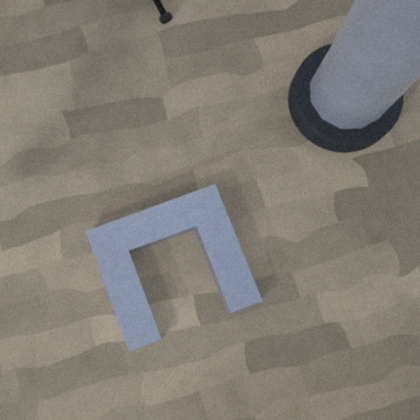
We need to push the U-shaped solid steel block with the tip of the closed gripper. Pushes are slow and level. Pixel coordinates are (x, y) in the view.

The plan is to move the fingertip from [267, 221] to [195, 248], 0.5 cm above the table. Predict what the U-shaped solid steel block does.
It slides along with almost no turn.
